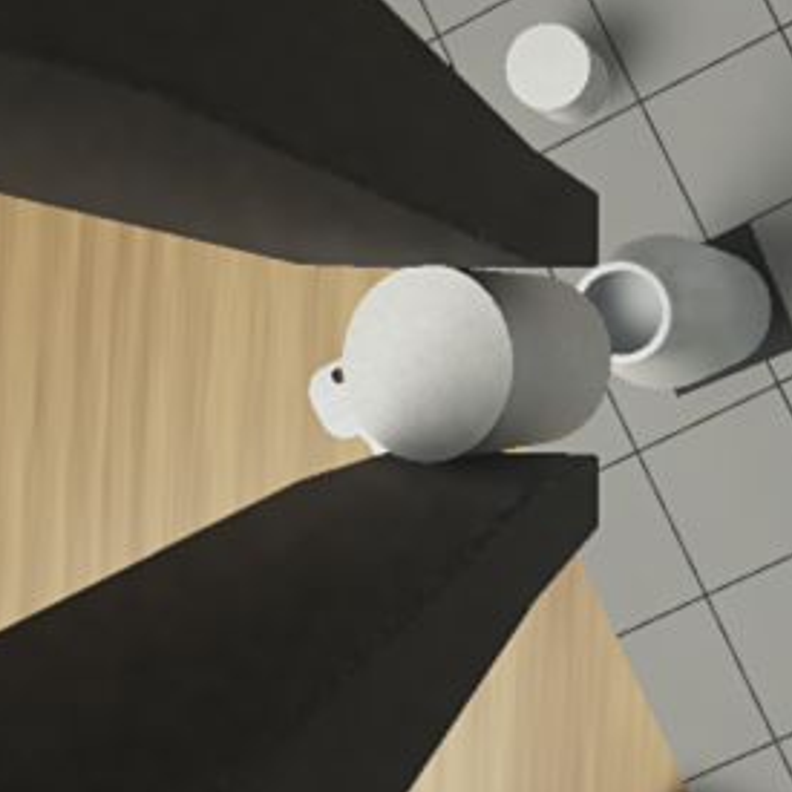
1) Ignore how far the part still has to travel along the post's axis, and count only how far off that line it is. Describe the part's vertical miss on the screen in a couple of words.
Too far down
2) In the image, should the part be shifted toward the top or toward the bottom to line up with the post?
Toward the top
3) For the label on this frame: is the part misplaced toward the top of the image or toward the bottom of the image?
Bottom
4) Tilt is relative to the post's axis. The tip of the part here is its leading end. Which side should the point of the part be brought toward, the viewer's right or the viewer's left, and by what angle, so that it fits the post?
The viewer's left, 13°
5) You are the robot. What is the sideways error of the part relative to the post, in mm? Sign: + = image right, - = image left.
-2.0 mm
